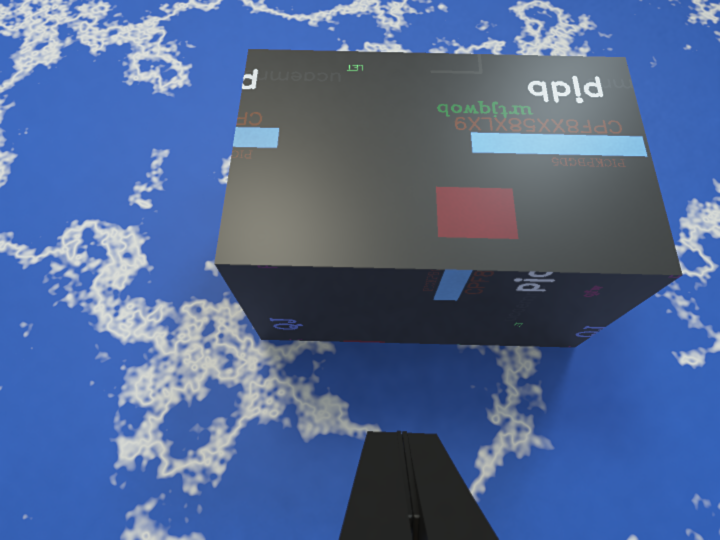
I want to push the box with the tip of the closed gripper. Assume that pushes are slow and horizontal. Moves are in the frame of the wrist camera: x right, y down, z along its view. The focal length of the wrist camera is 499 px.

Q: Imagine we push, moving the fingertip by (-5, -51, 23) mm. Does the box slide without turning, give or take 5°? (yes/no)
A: no

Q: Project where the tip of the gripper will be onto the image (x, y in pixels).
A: (375, 239)

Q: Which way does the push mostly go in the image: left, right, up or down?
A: up

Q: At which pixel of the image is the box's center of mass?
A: (426, 211)
